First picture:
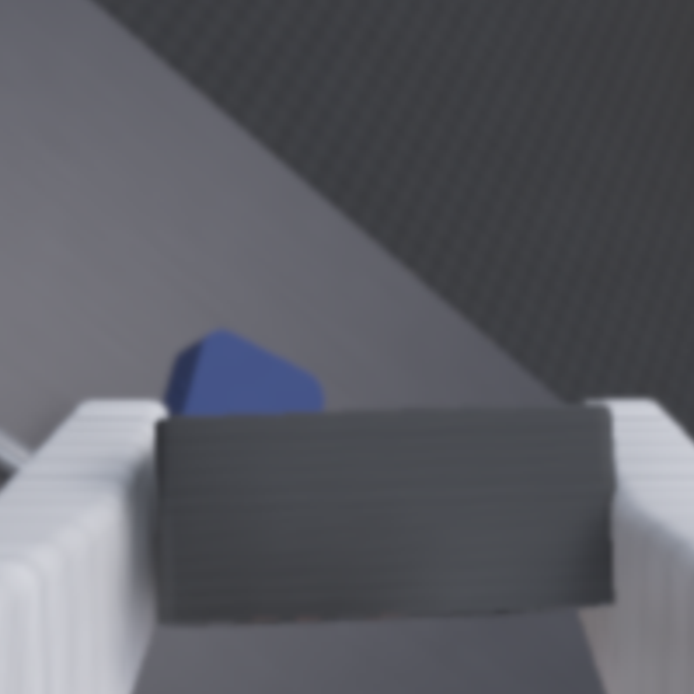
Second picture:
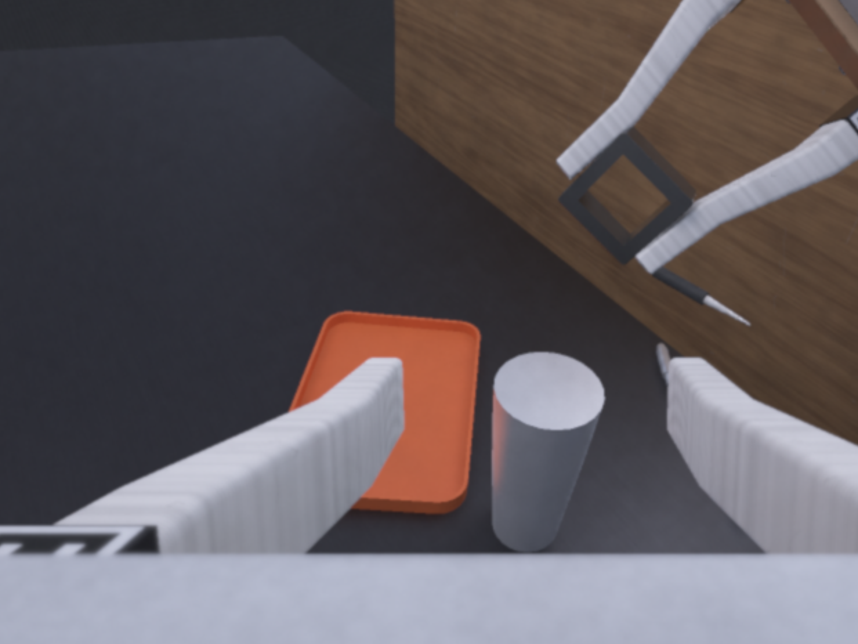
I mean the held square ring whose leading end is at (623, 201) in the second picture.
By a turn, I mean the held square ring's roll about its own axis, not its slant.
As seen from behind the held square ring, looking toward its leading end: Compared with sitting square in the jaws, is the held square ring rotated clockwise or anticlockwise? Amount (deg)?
clockwise, 5°
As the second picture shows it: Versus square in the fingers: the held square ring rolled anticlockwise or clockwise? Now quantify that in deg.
anticlockwise, 5°
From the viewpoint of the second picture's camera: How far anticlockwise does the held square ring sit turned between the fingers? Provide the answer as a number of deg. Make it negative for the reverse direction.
5
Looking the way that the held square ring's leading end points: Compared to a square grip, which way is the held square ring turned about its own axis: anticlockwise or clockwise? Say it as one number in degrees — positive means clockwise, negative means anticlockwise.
5
